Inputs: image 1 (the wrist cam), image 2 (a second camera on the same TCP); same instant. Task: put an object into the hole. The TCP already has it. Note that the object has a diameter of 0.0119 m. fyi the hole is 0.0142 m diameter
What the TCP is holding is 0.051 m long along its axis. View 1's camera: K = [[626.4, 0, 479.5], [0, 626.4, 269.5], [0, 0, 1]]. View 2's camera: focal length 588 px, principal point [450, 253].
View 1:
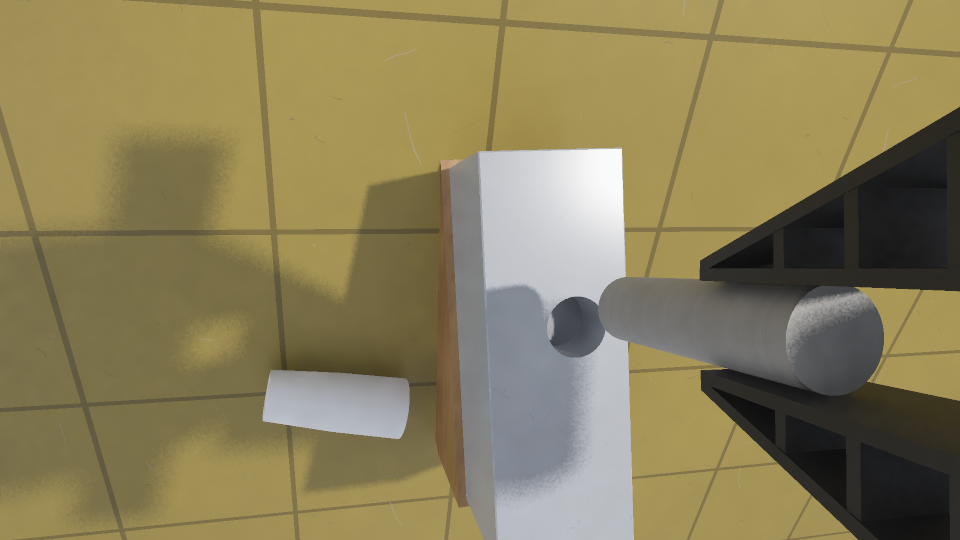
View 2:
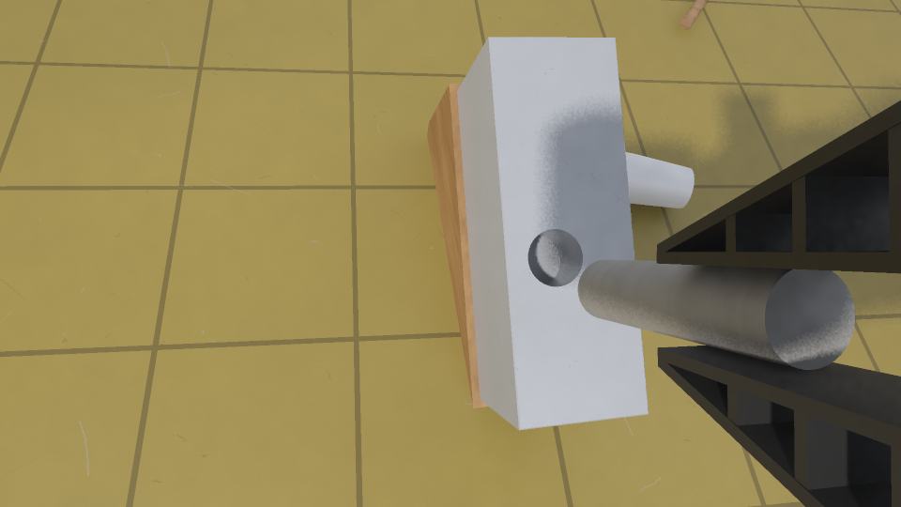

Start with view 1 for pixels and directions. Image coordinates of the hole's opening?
[576, 327]
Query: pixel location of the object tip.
[628, 308]
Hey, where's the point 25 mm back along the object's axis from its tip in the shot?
[700, 319]
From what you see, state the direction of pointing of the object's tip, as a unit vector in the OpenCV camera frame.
[-0.19, 0.00, 0.98]
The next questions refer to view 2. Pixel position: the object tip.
[605, 289]
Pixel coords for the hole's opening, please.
[555, 257]
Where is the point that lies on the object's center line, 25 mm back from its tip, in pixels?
[677, 299]
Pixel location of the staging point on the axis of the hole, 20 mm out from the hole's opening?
[589, 252]
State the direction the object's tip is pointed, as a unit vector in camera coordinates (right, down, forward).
[-0.19, 0.00, 0.98]
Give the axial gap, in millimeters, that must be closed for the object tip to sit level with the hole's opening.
27.1 mm
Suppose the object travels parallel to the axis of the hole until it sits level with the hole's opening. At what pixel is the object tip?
[556, 289]
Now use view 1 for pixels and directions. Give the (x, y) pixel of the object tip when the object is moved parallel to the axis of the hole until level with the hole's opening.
[576, 293]
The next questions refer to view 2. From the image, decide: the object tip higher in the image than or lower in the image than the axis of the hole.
lower
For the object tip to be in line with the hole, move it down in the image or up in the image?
up
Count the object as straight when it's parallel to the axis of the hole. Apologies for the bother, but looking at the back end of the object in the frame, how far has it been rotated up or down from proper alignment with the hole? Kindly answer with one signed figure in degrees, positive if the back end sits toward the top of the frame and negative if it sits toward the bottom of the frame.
-4°
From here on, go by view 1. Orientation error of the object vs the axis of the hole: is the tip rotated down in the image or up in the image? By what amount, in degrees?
3° down
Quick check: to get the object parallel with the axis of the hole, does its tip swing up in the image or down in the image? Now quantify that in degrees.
3° up
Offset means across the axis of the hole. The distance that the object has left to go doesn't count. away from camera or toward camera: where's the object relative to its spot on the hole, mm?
toward camera, 2.7 mm
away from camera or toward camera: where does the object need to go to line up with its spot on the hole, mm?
away from camera, 2.7 mm
